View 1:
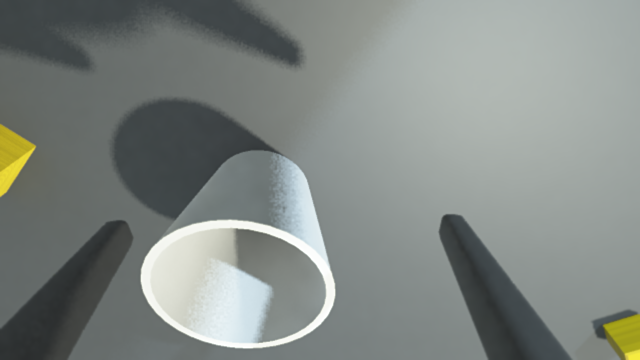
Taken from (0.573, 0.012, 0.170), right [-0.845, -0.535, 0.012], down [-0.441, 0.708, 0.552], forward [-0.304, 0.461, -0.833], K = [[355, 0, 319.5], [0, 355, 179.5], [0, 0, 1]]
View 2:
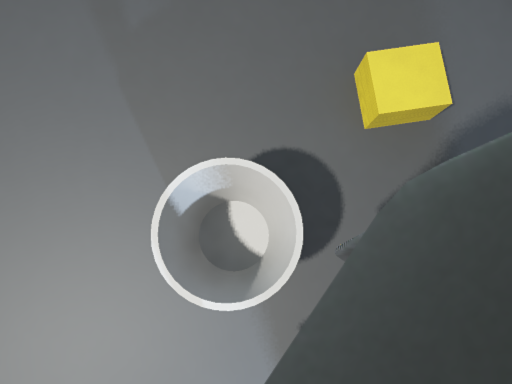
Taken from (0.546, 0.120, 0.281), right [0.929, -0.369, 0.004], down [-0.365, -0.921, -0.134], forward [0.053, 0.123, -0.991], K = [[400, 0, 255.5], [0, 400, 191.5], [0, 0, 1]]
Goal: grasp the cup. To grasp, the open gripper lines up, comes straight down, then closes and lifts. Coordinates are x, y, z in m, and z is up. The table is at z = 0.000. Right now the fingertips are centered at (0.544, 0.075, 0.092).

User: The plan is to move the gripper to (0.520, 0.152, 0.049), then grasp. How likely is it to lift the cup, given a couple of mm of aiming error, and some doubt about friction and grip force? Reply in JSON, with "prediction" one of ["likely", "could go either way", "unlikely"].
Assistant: {"prediction": "could go either way"}

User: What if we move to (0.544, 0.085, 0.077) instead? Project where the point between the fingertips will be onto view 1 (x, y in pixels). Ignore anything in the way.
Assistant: (275, 218)

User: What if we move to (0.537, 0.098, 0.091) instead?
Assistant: (269, 279)

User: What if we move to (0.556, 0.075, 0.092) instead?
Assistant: (249, 211)
